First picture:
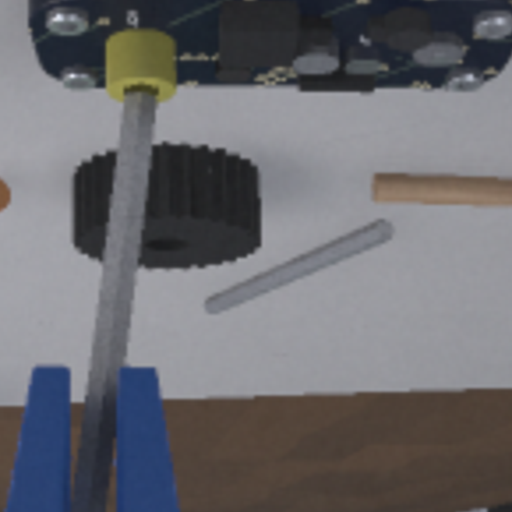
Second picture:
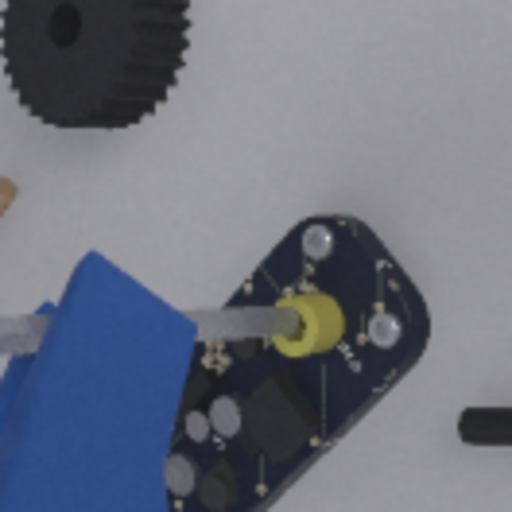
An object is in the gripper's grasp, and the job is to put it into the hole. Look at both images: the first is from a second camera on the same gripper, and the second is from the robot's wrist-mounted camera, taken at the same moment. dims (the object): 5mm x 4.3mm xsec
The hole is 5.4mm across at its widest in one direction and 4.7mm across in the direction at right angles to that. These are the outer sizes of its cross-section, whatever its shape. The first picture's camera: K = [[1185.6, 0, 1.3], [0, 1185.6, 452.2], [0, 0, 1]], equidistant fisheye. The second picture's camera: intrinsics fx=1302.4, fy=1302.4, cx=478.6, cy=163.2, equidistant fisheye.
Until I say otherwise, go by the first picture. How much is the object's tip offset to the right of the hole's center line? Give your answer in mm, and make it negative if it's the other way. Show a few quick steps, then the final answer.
Tip at (141, 97), hole at (141, 91)
Gap along the axis ≈ 0.4 mm
Pushed straight in, it lands at (141, 95)
Its miss has a component of 0.5 px to the left
Scale that way ≈ 7.52 px/mm
Offset = 0.5 / 7.52 = 0.1 mm
Final answer: -0.1
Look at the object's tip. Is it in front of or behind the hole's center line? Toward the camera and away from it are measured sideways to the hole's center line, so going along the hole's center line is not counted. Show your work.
The first picture: tip at (141, 97), hole at (141, 91)
The second picture: tip at (287, 320), hole at (292, 326)
Let g be the gap along the axis, d the offset away from the first picture's camera, and s the offset to the right in the first picture
s ≈ -0.1 mm
In the first picture it looks 0.8 mm out along the axis: 0.91 g + 0.41 d = 0.8
In the second picture it looks -1.1 mm across the axis (down is positive): -0.87 d + 0.5 s = -1.1
Solving: g = 0.3 mm, d = 1.2 mm
Final answer: Behind
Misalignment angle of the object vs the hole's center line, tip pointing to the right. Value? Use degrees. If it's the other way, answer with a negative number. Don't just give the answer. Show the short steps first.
Tip at (141, 97)
50 mm back along its center line: (93, 468)
If it were straight, that would be at (142, 472)
The difference has a component of 48.9 px to the left
At about 8.05 px/mm, that's 48.9 / 8.05 = 6.1 mm
Its back end leans asin(6.1 / 50) = 7° that way, so its tip points to the right
Final answer: 7
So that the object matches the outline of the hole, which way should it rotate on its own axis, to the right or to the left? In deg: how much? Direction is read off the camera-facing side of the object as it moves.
Unclear from this view: somewhere between 9 degrees left and 21 degrees right. A closer look or another angle would help.
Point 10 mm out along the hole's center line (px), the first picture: (142, 161)
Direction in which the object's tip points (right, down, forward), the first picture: [0.14, -0.98, 0.11]
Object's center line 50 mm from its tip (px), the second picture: (78, 332)
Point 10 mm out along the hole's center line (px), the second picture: (252, 333)
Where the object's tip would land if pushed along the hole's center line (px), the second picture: (288, 320)
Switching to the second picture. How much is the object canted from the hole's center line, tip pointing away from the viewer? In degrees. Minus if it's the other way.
6
